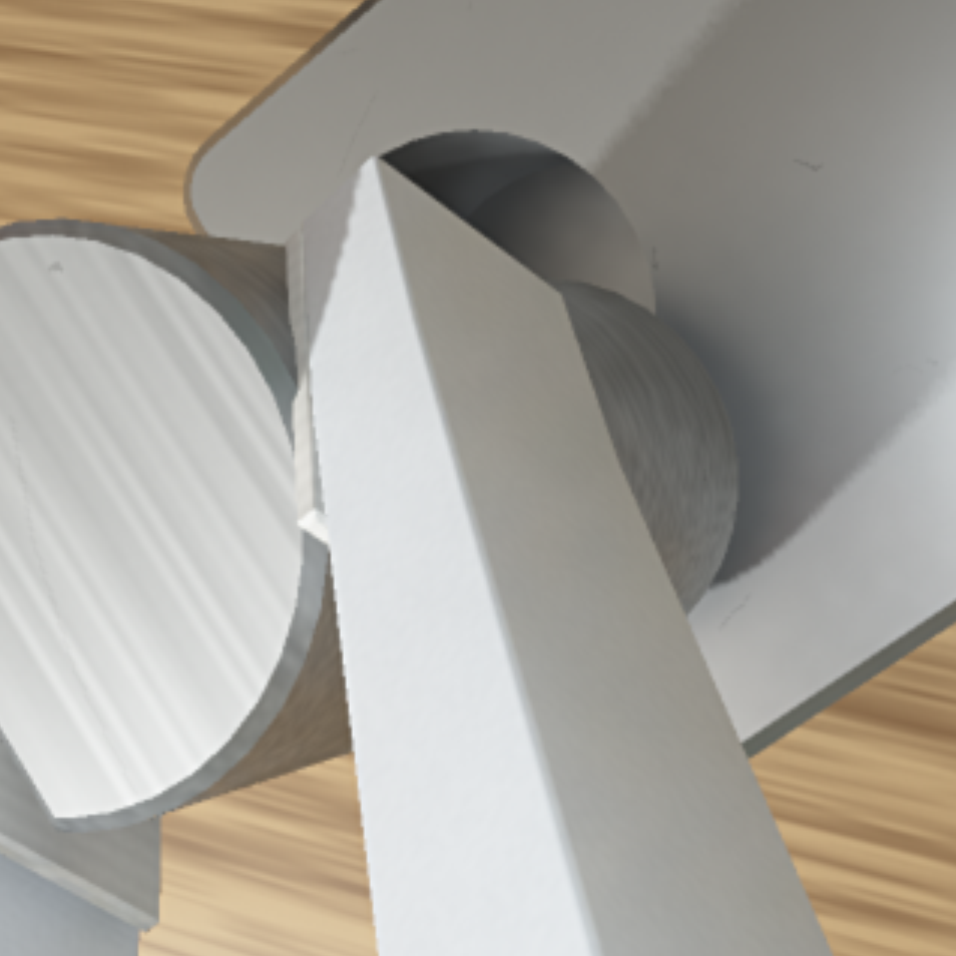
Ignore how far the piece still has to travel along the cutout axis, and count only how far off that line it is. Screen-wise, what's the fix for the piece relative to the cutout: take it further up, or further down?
Take it further up on the screen.

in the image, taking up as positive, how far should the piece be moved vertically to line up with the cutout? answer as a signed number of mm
+17 mm

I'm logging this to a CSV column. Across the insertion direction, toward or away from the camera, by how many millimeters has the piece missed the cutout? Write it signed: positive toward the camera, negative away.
12

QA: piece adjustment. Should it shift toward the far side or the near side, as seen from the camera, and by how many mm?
Far side, 12 mm

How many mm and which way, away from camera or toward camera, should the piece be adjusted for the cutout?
12 mm away from the camera.

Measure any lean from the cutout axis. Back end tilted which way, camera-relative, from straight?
Away from the camera.

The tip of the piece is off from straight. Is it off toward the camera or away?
toward
